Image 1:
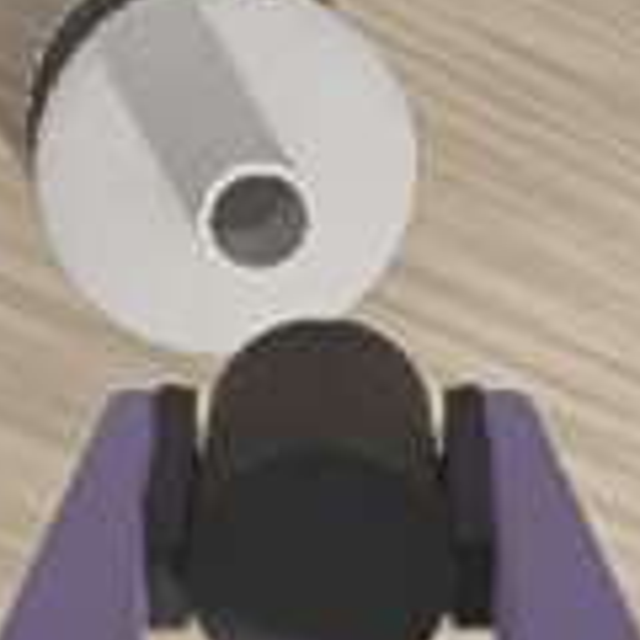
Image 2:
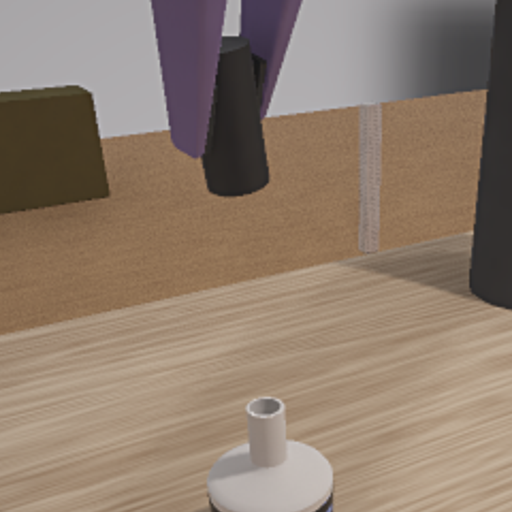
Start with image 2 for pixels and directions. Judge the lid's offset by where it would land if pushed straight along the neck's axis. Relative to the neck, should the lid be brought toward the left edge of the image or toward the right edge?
It should be brought toward the right edge.
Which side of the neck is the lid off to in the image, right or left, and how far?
Left, 2.4 mm
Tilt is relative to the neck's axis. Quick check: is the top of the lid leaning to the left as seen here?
Yes.
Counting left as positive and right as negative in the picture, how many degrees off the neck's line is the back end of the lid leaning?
5°
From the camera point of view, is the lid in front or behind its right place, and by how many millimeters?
In front, 3.2 mm
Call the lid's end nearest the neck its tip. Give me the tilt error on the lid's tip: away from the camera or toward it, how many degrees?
Away from the camera, 7°
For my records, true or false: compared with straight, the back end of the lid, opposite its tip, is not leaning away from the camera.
True
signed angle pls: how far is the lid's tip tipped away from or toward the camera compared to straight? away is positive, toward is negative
+7°
